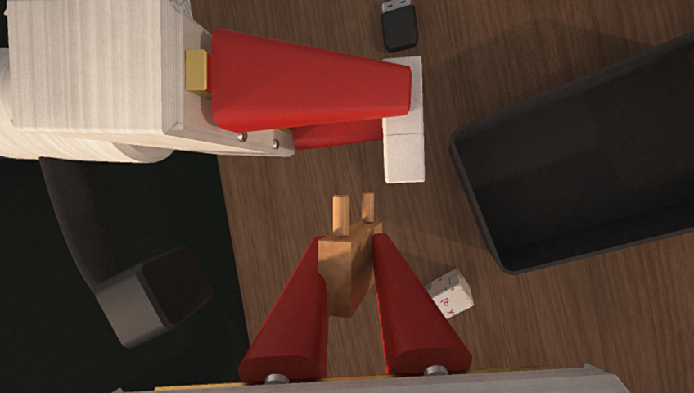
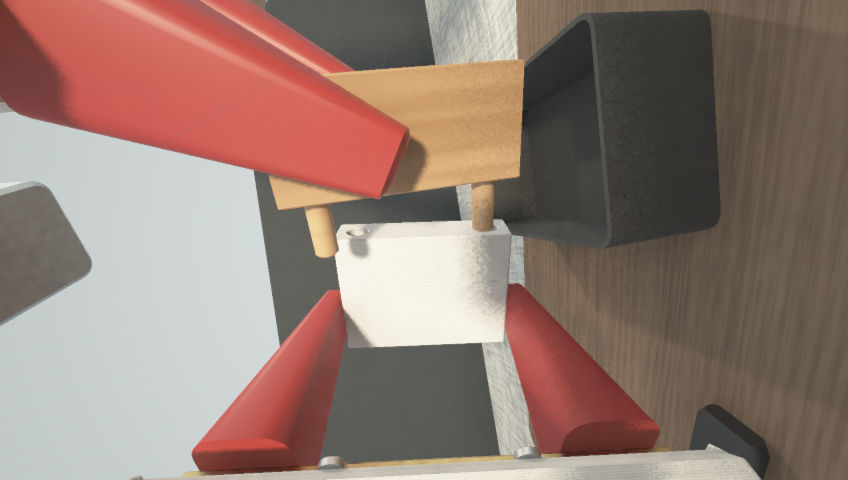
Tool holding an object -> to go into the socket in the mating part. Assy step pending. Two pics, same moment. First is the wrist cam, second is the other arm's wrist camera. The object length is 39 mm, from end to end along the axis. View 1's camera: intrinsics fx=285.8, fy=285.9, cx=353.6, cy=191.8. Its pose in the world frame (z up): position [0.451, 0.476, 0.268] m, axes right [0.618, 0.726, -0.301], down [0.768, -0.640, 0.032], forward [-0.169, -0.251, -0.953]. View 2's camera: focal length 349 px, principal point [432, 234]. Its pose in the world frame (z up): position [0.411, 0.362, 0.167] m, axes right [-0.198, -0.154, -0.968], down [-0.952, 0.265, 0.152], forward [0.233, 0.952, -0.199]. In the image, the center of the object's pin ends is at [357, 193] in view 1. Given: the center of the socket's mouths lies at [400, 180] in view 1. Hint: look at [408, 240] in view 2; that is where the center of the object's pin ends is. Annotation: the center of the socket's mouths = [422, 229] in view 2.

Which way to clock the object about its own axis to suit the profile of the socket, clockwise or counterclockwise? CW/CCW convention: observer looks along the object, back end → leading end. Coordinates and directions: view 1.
Clockwise
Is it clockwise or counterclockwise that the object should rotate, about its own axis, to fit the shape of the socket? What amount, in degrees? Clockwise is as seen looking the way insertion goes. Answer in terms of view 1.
11 degrees clockwise
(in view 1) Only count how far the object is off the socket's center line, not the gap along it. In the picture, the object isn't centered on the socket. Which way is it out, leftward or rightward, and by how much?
Leftward, 18.1 mm
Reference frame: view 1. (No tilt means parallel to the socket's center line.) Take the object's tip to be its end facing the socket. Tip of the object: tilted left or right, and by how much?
Right by 2°
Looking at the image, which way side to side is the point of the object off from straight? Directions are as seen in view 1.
Right
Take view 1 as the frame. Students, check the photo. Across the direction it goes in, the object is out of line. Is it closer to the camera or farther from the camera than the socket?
Closer
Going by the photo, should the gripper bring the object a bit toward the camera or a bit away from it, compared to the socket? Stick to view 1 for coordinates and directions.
A bit away from the camera, 3.5 mm.
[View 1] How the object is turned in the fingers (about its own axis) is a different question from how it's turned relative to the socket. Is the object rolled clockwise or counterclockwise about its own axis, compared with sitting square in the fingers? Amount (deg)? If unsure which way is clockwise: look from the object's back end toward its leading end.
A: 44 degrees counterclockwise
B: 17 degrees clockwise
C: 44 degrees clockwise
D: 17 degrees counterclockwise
D
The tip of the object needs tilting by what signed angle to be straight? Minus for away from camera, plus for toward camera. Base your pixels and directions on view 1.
+3°
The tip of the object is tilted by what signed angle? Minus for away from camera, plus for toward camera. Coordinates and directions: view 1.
-3°
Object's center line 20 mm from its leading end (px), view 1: [356, 242]
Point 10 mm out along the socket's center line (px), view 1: [401, 204]
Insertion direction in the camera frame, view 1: [-0.04, -1.00, -0.06]
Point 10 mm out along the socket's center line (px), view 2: [421, 197]
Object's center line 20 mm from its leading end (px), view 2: [399, 162]
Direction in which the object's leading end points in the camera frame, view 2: [0.07, 0.90, 0.44]
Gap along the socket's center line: 4.6 mm
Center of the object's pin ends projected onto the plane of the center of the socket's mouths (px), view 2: [409, 256]
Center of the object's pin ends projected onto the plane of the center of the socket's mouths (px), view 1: [356, 182]
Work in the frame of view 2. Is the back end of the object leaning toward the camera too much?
Yes
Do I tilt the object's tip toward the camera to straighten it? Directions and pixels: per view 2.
Yes.
